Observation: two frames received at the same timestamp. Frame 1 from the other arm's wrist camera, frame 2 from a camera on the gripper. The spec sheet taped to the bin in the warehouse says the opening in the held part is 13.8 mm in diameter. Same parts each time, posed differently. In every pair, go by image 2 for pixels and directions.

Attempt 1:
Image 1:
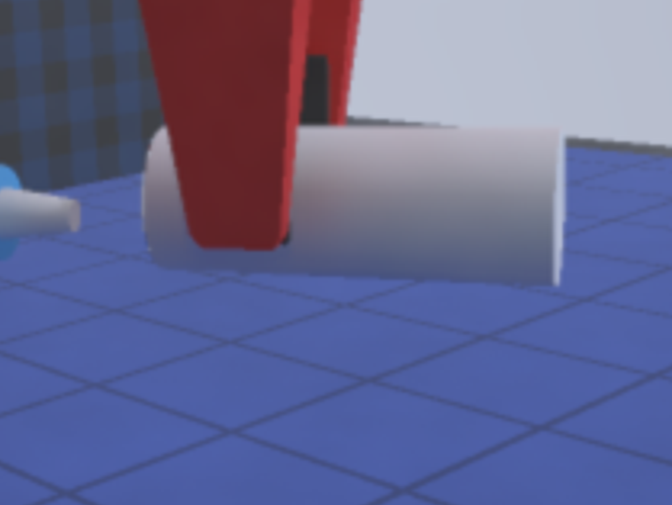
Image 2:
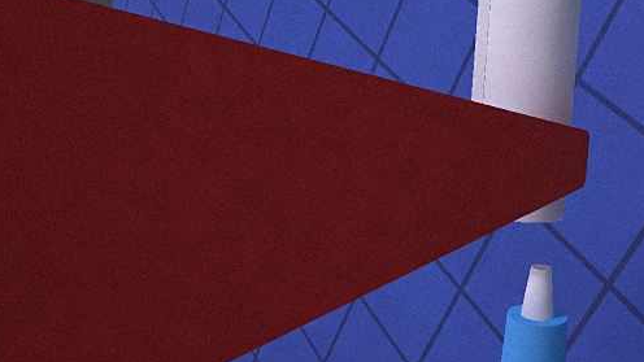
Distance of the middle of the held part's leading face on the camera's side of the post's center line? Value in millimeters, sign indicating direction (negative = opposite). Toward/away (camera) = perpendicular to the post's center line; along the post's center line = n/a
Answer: -2.2

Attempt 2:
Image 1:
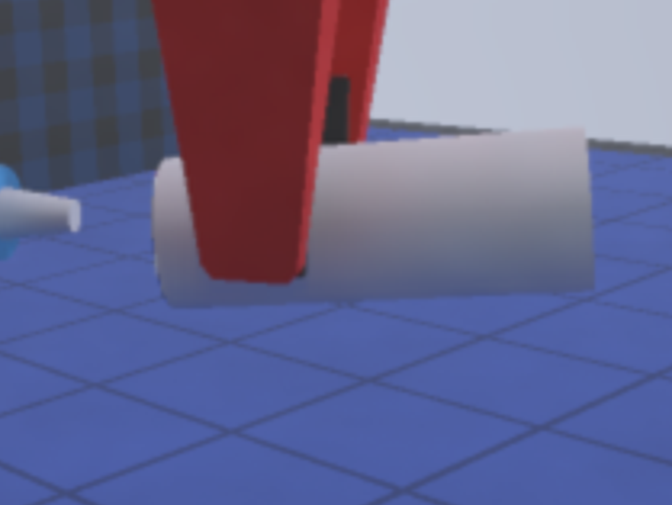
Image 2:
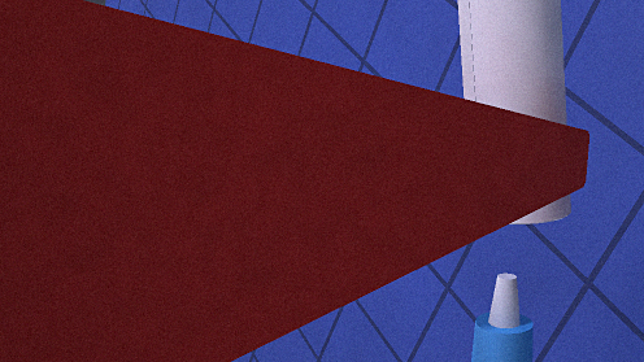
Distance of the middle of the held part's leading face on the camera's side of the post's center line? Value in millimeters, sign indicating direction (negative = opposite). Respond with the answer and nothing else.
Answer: 1.3

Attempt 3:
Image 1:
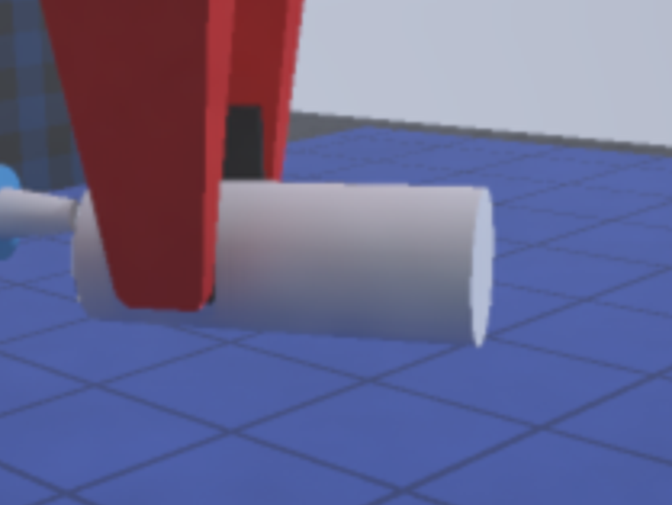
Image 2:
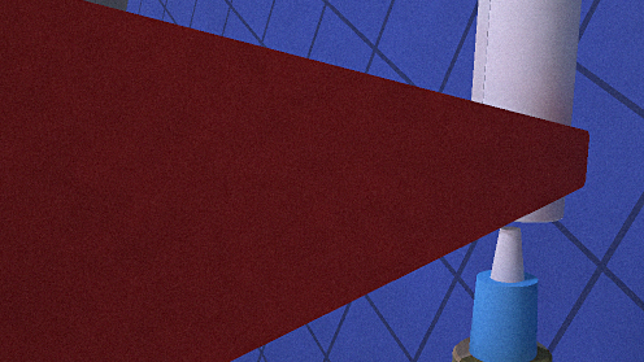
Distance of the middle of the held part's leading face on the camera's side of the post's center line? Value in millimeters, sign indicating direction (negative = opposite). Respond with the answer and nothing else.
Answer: -4.8
